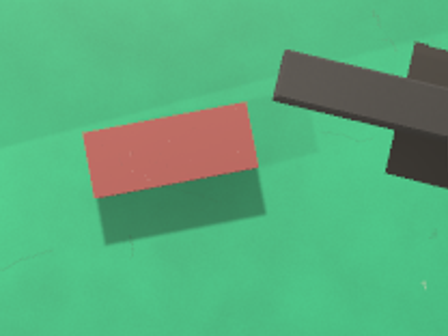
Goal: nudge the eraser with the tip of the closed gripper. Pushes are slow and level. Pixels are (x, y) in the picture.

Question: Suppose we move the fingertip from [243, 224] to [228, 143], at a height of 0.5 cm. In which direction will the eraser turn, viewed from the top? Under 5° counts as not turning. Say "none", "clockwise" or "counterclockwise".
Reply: counterclockwise
